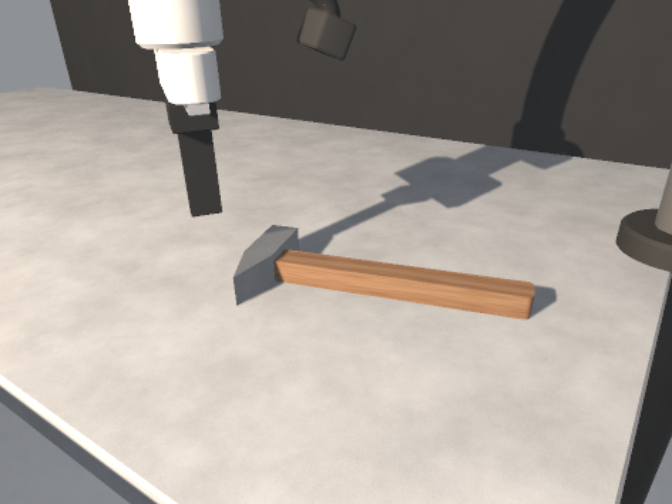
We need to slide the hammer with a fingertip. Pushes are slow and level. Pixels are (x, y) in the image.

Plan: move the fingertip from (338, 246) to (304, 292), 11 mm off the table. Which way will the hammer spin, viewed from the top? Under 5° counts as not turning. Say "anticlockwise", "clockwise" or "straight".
clockwise
